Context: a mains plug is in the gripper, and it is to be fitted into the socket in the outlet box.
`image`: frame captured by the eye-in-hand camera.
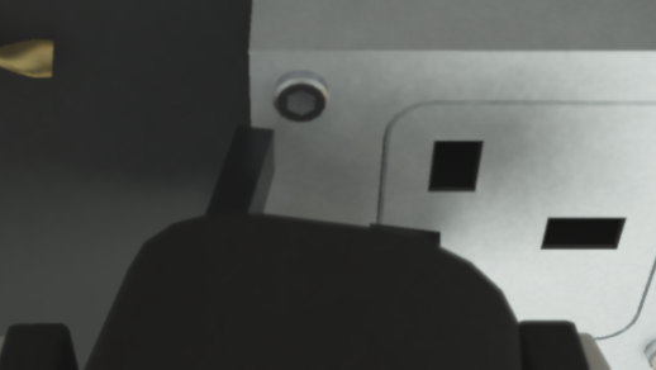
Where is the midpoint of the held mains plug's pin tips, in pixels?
(339, 228)
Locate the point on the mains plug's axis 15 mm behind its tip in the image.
(320, 336)
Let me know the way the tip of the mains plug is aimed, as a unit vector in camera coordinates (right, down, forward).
[0.16, -0.53, 0.83]
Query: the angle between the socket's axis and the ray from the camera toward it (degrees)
48.6°
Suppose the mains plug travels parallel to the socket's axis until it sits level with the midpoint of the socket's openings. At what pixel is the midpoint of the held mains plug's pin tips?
(338, 206)
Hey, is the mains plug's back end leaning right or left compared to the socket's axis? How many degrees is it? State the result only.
left, 9.8°
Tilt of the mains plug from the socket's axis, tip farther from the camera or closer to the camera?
farther
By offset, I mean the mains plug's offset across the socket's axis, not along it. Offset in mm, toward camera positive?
9.6 mm
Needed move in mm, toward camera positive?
-9.6 mm
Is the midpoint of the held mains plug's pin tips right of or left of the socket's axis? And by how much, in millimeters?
left, 21.2 mm
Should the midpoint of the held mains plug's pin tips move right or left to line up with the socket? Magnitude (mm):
right, 21.2 mm
